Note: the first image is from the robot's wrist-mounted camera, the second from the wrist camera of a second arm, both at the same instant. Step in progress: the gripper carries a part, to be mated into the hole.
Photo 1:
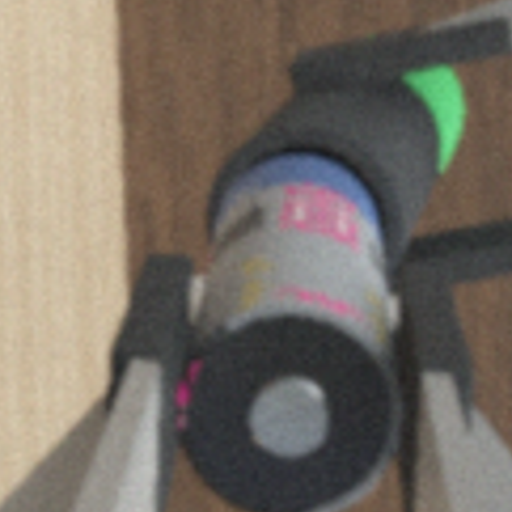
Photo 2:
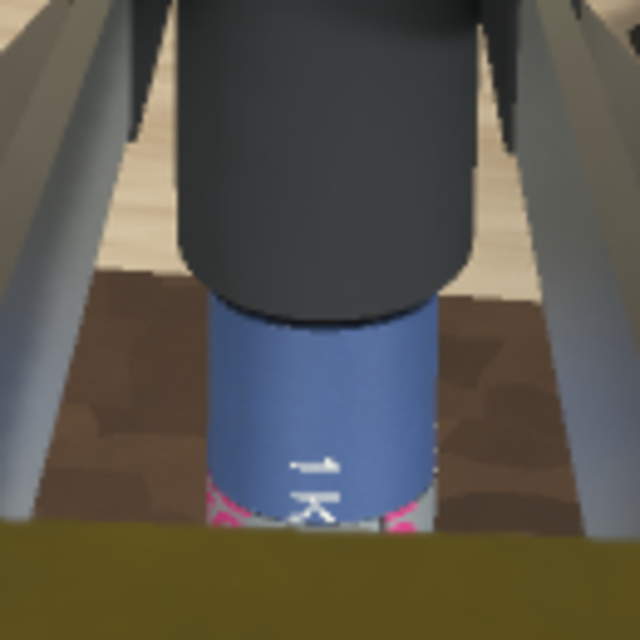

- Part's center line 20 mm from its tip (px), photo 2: (321, 488)
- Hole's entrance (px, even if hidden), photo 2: (325, 232)
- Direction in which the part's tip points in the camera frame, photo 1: [0.00, -0.14, 0.99]
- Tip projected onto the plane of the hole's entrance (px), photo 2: (324, 233)
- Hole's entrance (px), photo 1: (303, 224)
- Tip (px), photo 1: (297, 233)
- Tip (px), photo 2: (323, 278)
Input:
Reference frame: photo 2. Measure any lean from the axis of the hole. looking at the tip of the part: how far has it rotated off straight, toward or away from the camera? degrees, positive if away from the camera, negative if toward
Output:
+11°
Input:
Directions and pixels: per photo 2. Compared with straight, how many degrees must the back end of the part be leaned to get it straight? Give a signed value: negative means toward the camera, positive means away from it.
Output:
+11°
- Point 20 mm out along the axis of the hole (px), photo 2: (323, 421)
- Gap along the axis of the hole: 5 mm
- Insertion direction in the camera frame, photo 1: [0.18, -0.18, 0.97]
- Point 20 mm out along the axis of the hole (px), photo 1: (272, 268)
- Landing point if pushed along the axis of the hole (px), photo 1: (304, 224)
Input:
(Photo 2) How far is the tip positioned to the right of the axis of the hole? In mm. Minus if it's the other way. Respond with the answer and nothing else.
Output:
0
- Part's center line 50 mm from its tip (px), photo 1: (292, 348)
